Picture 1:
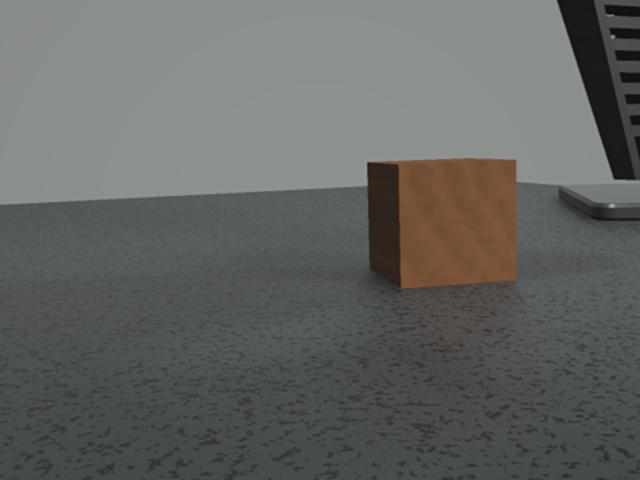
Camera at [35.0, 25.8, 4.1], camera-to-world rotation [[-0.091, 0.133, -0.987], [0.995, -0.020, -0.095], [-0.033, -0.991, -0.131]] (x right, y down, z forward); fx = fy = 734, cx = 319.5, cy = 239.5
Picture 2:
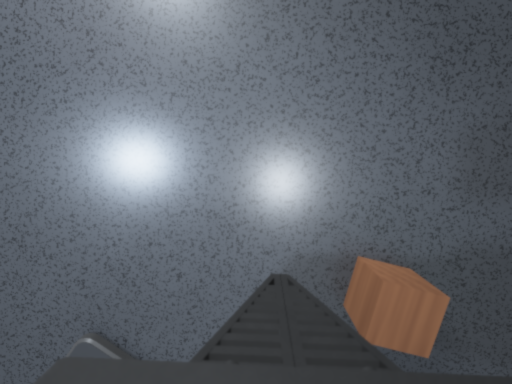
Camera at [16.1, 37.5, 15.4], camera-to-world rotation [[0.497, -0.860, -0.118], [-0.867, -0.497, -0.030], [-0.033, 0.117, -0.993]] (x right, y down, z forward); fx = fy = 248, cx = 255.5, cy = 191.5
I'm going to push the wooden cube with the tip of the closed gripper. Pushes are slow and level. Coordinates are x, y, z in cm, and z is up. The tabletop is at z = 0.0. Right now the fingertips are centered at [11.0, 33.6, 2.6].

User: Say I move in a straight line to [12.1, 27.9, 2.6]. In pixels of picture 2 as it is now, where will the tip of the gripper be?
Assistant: [379, 314]

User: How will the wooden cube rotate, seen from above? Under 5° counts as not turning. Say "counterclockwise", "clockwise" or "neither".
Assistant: counterclockwise
